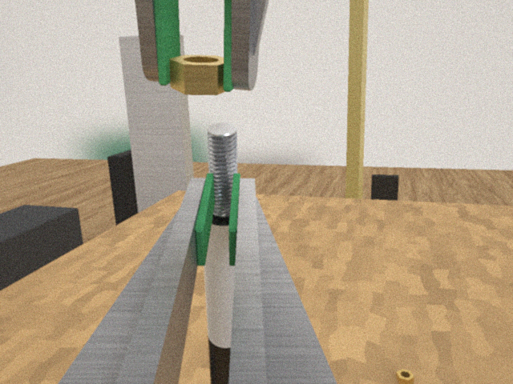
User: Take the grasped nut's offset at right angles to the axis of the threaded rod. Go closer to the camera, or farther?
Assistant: Farther.

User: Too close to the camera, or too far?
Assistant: Too close.

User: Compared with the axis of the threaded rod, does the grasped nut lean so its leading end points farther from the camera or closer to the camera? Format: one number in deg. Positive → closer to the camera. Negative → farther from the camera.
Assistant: 6

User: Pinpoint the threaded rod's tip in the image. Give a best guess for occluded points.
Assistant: (222, 128)

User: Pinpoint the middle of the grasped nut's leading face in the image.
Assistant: (201, 88)

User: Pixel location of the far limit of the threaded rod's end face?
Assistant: (221, 122)

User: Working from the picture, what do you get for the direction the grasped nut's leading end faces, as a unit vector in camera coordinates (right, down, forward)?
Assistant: [-0.04, 0.89, 0.45]

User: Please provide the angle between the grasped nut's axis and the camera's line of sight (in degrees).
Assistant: 77 degrees

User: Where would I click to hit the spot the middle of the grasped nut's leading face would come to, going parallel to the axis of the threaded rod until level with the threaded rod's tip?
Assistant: (203, 130)

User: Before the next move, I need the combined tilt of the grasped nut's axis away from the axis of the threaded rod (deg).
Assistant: 7 degrees
